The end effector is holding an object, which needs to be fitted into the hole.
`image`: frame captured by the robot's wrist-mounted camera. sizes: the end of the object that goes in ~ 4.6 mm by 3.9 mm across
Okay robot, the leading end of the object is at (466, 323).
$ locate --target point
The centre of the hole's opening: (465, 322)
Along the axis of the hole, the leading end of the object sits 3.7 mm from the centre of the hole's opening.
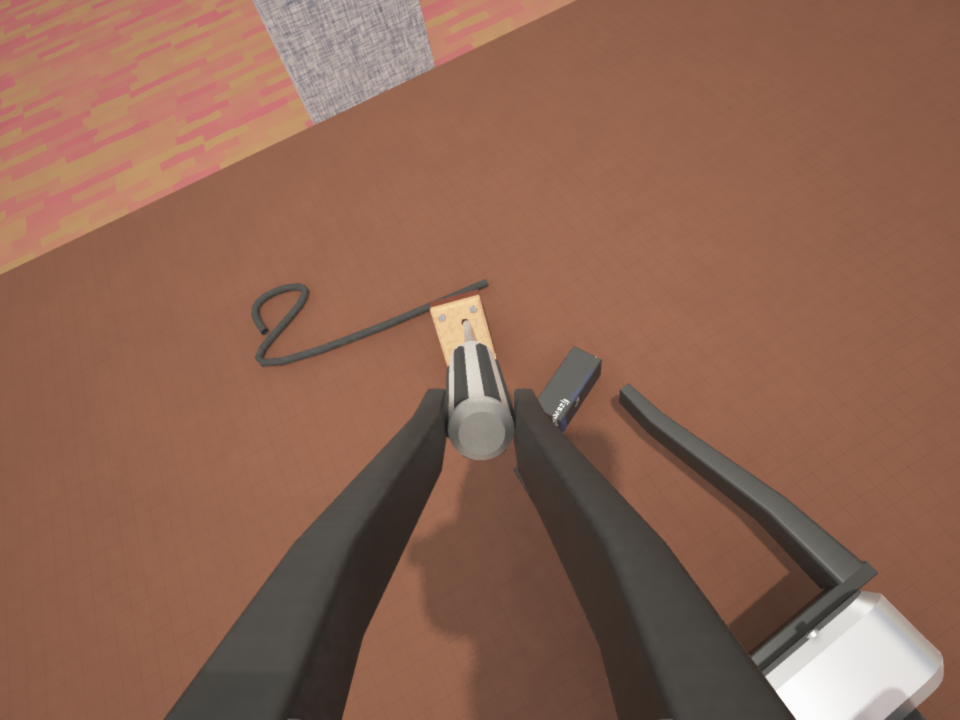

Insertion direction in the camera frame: [-0.06, -0.35, 0.94]
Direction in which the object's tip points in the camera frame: [-0.05, -0.26, 0.96]
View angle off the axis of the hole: 17°
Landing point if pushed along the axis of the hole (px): (466, 322)
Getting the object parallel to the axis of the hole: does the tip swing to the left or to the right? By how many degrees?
0°
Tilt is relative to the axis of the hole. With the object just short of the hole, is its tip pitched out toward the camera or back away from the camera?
Back away from the camera
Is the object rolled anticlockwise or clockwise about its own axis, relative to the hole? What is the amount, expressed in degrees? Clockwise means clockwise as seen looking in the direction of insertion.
Can't tell exactly from this view: somewhere between 26° clockwise and 5° anticlockwise. I'd look again from closer, or from another side.
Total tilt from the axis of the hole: 6°
